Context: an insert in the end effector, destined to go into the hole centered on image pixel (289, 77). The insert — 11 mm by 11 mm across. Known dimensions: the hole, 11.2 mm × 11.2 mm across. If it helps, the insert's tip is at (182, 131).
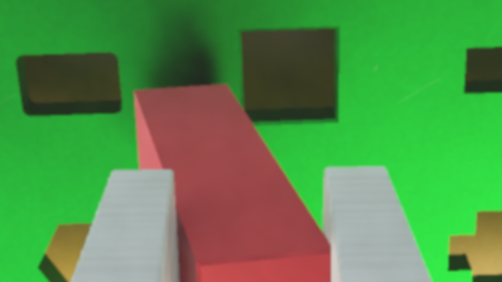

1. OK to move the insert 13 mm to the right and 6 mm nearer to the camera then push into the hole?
No. Tilt the insert's tail end 10 deg to the left and 4 deg further from the camera, pivoting on its tip. Then make that move, and guide it straight in.

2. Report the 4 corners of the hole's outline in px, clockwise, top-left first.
(240, 32), (336, 29), (335, 120), (244, 123)

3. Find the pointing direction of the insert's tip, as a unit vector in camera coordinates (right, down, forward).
[-0.20, -0.44, 0.88]

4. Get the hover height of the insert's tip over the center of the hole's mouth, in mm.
3

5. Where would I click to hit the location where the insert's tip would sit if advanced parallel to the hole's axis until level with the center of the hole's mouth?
(183, 123)

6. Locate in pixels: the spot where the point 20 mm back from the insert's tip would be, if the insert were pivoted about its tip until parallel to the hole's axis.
(173, 199)

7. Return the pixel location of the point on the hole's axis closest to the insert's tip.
(290, 84)
